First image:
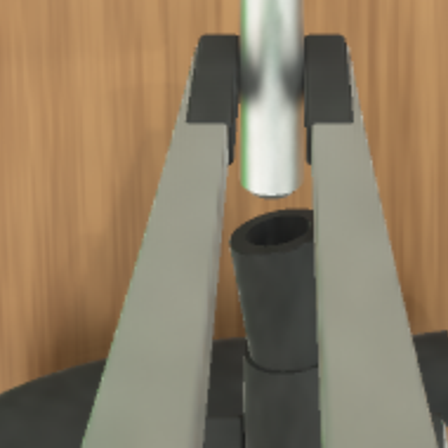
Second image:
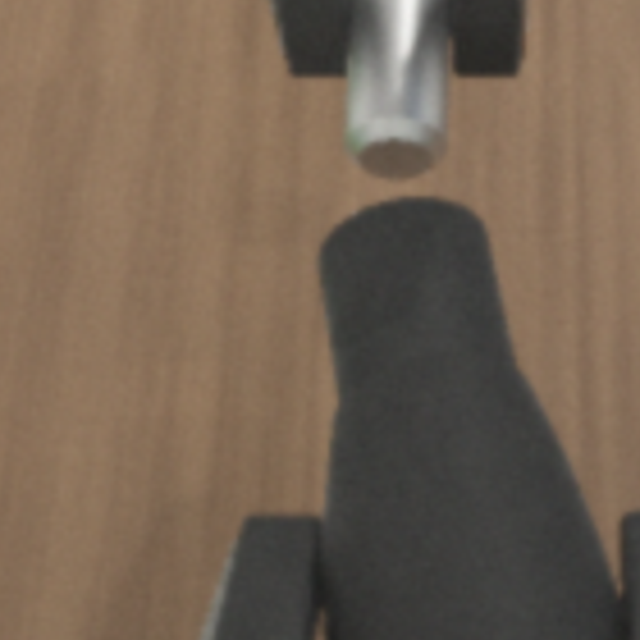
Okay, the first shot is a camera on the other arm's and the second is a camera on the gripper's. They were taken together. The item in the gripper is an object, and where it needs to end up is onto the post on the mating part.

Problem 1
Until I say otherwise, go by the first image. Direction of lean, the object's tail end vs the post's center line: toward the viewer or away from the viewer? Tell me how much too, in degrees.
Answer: 6° toward

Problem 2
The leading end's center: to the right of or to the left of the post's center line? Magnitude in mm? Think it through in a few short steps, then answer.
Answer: Leading end at (278, 230), post at (271, 187)
Gap along the axis ≈ 8.7 mm
Pushed straight on, it lands at (278, 179)
Its miss has a component of 6.3 px to the right
Scale that way ≈ 6.13 px/mm
Offset = 6.3 / 6.13 = 1.0 mm
Final answer: 1.0 mm right

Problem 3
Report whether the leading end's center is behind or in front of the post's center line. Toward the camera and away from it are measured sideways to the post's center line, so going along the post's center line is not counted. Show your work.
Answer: The first image: leading end at (278, 230), post at (271, 187)
The second image: leading end at (403, 250), post at (395, 159)
Let g be the gap along the axis, d the offset away from the first image's camera, and s the offset to the right in the first image
s ≈ 1.0 mm
In the first image it looks 6.5 mm out along the axis: 0.89 g - 0.46 d = 6.5
In the second image it looks 8.7 mm out along the axis: 0.83 g + 0.55 d - 0.03 s = 8.7
Solving: g = 8.7 mm, d = 2.7 mm
Final answer: Behind

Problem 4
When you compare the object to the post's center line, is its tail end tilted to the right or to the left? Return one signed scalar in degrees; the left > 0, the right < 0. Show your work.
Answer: Leading end at (278, 230)
30 mm back along its center line: (311, 408)
If it were straight, that would be at (278, 398)
The difference has a component of 32.8 px to the right
At about 5.99 px/mm, that's 32.8 / 5.99 = 5.5 mm
Its tail end leans asin(5.5 / 30) = 11° that way, so its leading end points to the left
Final answer: -11
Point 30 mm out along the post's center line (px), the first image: (272, 360)
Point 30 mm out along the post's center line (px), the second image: (382, 440)
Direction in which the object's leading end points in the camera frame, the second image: [-0.18, -0.70, 0.69]
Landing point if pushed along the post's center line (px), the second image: (406, 173)
